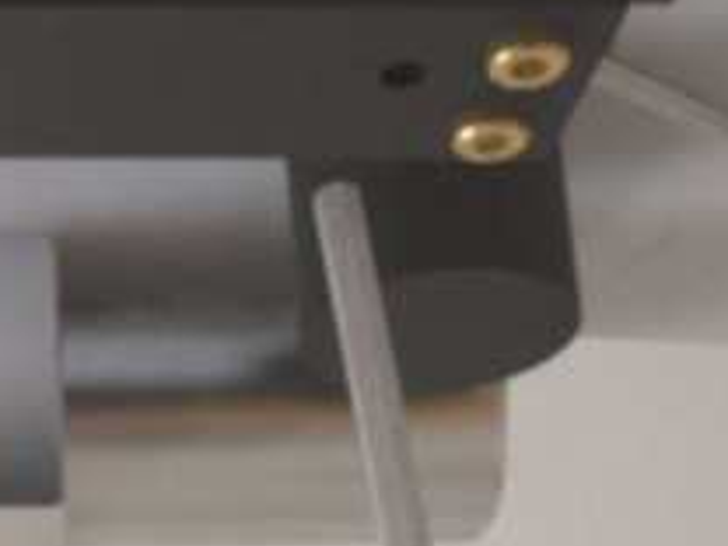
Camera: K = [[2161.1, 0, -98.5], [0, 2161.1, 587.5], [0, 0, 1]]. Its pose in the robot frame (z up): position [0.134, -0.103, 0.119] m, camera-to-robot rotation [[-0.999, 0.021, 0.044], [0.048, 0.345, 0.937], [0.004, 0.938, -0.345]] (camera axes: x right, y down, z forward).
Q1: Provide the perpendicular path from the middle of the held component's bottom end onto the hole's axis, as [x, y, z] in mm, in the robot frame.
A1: [-5.6, 1.1, 0.0]
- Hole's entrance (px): (403, 75)
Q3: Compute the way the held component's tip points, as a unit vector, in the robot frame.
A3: [0.09, 0.05, -0.99]
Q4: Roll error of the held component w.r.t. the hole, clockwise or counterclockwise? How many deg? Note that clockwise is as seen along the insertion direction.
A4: Unclear from this view: probably between 4° clockwise and 29° counterclockwise. I'd look again from closer, or from another side.
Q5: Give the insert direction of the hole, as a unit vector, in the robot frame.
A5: [0.00, 0.00, -1.00]
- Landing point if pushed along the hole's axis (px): (324, 68)
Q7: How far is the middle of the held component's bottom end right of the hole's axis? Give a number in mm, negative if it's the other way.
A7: -5.2
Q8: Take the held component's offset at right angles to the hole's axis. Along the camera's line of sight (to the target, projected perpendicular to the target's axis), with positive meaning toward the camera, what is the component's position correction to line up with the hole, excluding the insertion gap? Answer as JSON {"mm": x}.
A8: {"mm": -2.2}
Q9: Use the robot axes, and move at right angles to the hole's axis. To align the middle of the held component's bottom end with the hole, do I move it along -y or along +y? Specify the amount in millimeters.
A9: 1.1 mm +y
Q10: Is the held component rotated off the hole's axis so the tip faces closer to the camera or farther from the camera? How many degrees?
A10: 2° farther
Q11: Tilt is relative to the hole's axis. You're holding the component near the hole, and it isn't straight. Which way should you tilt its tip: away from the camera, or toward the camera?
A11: toward
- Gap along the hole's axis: 9.7 mm
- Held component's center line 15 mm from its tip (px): (374, 388)
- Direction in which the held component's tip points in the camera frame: [-0.09, -0.92, 0.39]
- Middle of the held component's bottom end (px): (335, 191)
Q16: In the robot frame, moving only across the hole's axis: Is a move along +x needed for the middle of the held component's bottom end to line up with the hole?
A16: No
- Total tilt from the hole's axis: 6°
